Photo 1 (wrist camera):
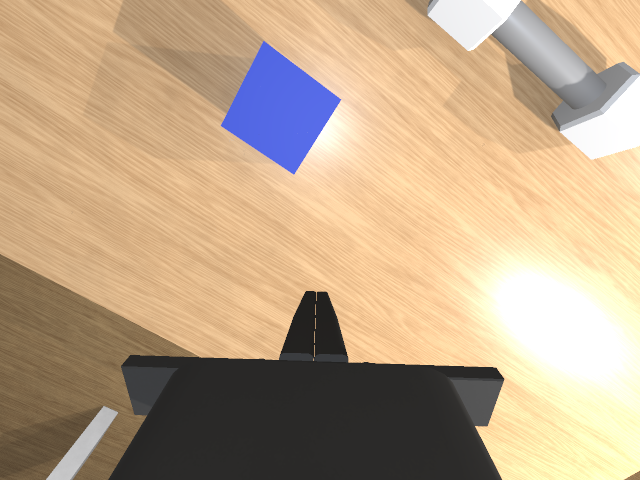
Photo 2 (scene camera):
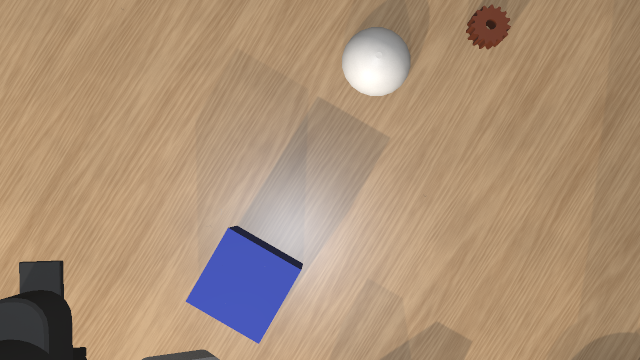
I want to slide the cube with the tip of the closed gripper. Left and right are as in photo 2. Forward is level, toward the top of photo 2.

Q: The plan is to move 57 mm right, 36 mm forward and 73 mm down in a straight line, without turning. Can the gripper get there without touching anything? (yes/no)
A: yes
